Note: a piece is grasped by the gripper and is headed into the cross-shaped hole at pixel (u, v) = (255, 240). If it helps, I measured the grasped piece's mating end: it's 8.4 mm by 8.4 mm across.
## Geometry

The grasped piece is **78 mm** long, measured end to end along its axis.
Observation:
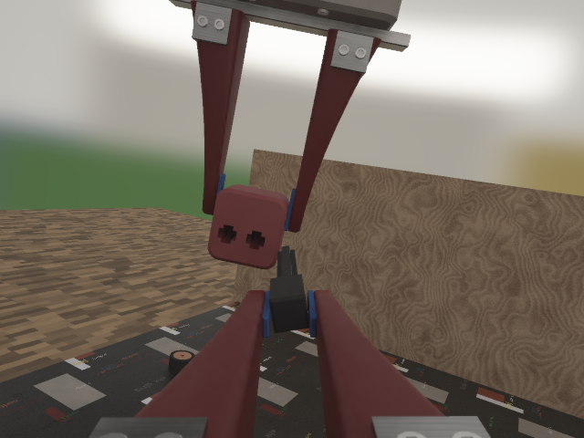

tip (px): (286, 254)
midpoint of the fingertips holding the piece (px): (289, 299)
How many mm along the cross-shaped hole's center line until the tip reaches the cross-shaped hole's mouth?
Unclear from nearly end-on: probably 3 to 27 mm. A side view would settle it.
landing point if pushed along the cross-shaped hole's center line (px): (287, 250)
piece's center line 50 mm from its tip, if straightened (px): (278, 284)
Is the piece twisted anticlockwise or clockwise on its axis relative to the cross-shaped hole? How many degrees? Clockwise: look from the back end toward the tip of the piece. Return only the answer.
anticlockwise, 19.9 deg
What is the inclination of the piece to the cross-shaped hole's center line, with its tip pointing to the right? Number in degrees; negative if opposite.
-4.2
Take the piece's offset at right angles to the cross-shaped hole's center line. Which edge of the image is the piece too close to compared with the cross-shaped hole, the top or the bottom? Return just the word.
bottom
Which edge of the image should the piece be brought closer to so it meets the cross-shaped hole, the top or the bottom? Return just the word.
top
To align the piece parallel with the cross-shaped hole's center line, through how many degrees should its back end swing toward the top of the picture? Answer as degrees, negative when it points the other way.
0.8
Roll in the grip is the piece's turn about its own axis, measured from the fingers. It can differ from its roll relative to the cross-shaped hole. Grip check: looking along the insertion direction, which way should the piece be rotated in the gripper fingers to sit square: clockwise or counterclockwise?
Clockwise
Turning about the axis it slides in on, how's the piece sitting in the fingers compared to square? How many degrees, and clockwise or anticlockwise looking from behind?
8.4 degrees anticlockwise
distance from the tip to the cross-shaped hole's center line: 17.5 mm
